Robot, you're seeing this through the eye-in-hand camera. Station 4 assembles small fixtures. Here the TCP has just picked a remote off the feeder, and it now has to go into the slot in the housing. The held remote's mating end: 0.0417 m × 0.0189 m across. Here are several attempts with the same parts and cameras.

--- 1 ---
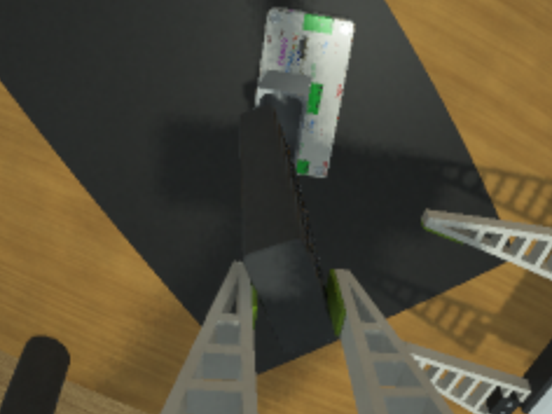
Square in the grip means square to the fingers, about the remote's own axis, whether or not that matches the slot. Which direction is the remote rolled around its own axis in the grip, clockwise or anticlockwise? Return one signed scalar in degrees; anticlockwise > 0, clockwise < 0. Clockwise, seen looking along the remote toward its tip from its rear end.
26
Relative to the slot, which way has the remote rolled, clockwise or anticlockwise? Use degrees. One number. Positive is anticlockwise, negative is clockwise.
26
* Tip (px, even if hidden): (267, 143)
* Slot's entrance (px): (276, 135)
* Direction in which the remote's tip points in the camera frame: [-0.06, -0.57, 0.82]

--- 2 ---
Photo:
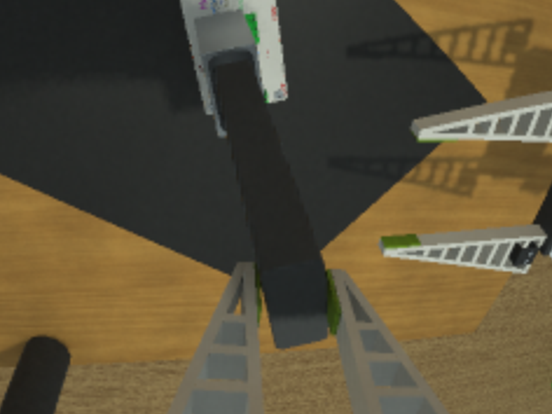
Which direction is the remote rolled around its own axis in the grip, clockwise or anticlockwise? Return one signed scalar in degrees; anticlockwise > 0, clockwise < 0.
15
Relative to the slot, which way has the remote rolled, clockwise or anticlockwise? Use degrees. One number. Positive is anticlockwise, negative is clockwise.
0
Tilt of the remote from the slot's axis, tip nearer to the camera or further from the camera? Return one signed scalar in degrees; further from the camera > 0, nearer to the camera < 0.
0
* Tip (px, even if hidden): (237, 98)
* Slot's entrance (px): (236, 92)
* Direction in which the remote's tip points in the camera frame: [-0.19, -0.73, 0.66]
